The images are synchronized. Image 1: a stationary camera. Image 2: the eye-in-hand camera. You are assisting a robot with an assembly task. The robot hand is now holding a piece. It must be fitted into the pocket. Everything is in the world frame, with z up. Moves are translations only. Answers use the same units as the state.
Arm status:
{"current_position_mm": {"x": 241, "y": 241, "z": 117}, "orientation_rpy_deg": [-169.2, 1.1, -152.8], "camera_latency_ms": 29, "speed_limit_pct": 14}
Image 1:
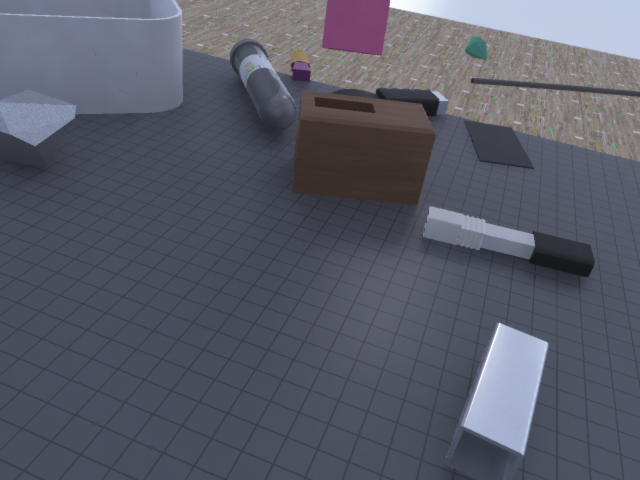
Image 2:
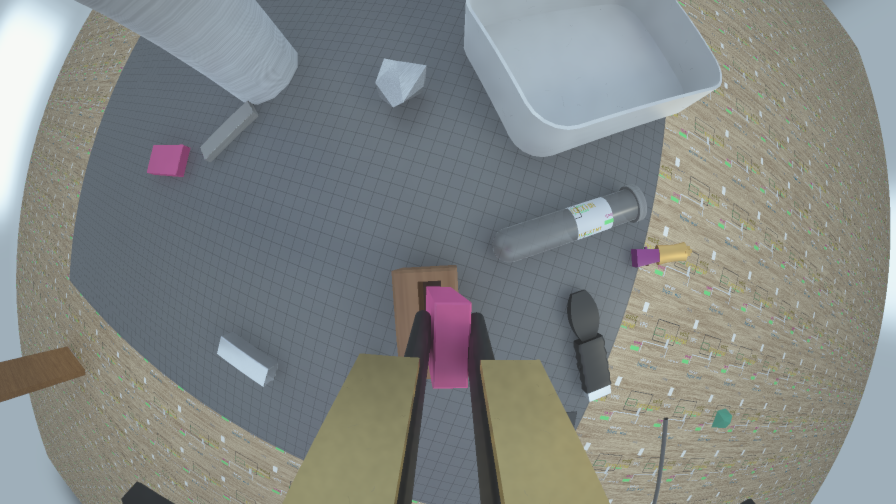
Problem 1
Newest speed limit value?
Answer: 14%
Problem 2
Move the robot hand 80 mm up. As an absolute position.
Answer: {"x": 241, "y": 241, "z": 197}
